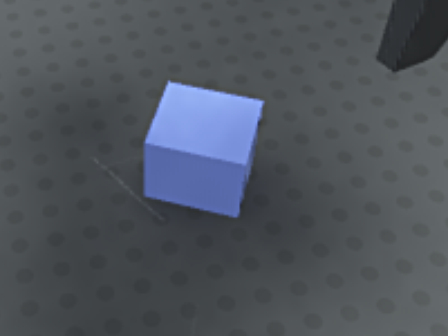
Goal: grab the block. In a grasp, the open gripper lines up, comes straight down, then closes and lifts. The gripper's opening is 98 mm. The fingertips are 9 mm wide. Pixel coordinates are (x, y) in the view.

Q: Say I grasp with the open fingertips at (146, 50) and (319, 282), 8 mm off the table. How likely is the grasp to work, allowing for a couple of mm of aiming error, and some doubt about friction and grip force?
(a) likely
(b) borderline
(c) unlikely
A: b
